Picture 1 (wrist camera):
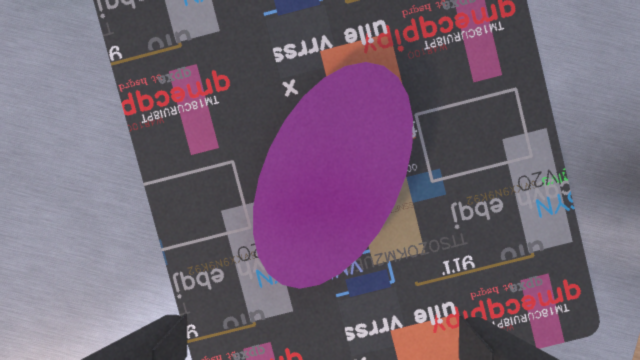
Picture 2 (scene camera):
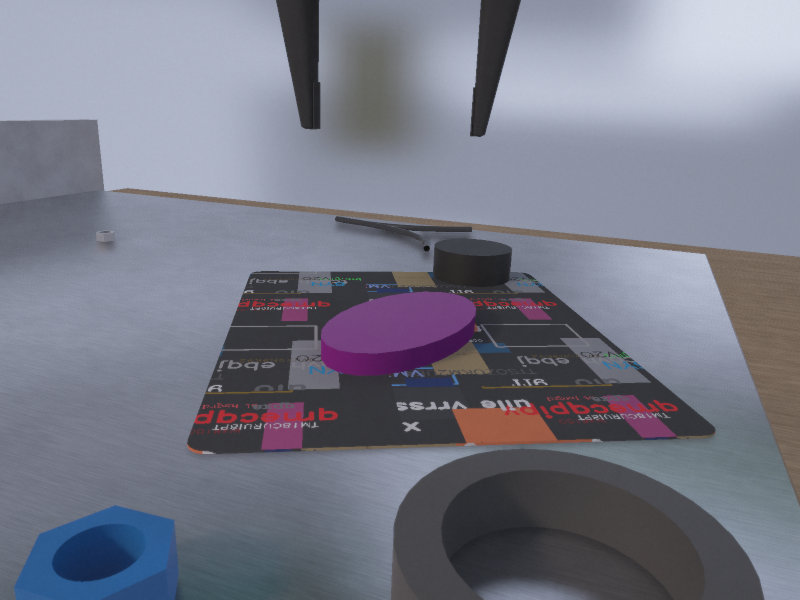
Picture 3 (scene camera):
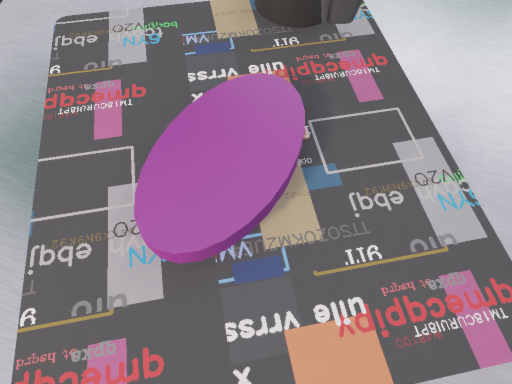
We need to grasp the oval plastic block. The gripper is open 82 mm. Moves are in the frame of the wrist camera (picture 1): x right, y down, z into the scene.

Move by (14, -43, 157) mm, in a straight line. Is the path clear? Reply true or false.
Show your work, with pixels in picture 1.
Path of the gripper's tip: (322, 335) to (342, 185)
Height above the table: 132 mm to -27 mm
After 123 mm, a finger hits the oval plastic block at (269, 193).
Answer: false
